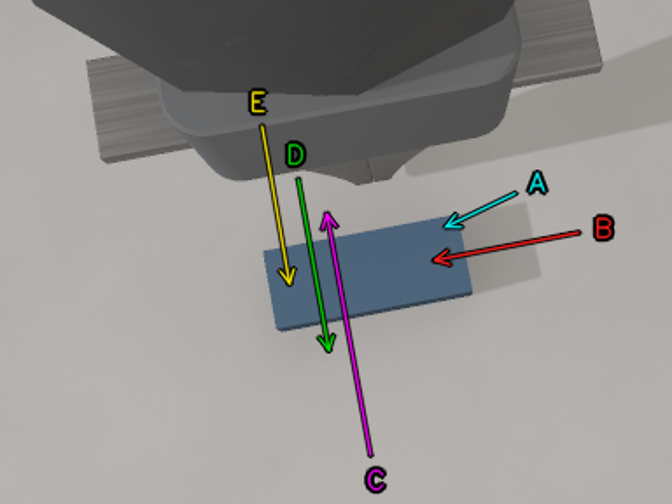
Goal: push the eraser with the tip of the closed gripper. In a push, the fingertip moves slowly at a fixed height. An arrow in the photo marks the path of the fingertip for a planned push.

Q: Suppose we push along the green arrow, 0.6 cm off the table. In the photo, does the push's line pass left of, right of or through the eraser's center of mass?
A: Left of it

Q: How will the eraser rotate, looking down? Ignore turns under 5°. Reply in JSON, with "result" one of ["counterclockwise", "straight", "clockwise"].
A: {"result": "counterclockwise"}
